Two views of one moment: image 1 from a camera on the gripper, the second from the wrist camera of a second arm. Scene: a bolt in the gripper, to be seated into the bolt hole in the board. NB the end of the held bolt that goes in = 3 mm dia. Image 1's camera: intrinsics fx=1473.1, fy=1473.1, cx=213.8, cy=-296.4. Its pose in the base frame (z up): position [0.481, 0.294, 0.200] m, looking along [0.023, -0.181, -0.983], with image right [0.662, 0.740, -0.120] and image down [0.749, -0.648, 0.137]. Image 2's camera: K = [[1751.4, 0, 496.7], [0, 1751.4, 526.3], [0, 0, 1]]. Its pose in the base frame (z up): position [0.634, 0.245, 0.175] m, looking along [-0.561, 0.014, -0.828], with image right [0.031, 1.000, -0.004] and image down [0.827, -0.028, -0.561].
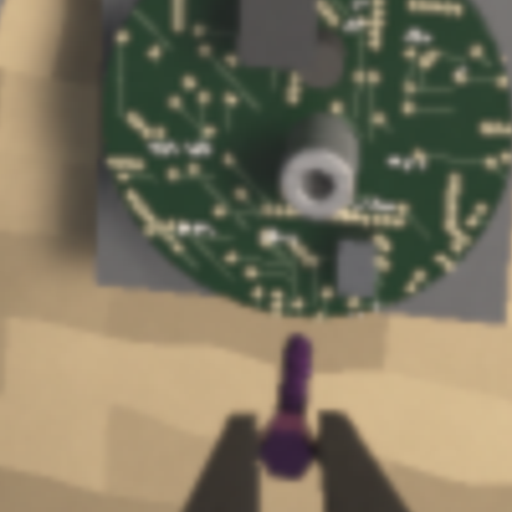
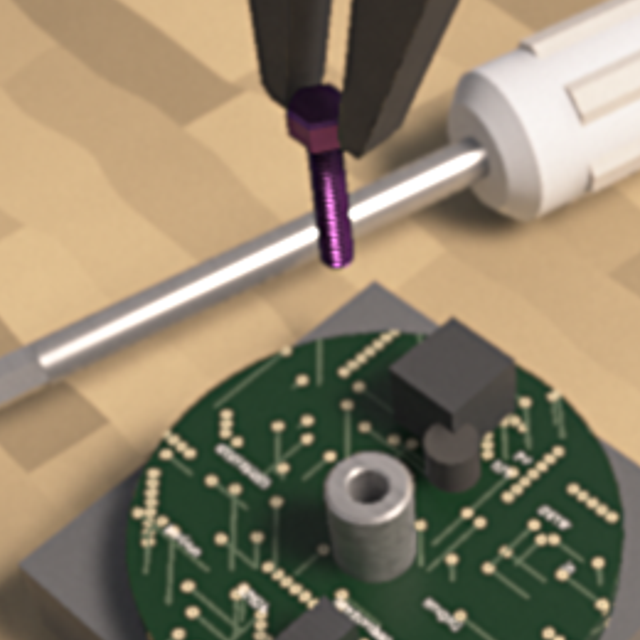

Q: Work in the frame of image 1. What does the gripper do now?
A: It's lined up and straight, so push it straight in.
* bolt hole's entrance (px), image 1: (317, 186)
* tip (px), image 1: (298, 346)
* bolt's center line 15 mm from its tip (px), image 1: (287, 446)
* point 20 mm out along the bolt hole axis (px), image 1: (307, 274)
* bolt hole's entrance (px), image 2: (367, 485)
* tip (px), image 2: (337, 257)
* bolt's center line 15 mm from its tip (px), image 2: (321, 118)
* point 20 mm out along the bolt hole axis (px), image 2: (353, 352)
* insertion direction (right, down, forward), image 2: [0.00, 0.56, 0.83]
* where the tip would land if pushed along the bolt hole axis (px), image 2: (364, 488)
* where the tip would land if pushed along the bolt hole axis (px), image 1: (316, 189)
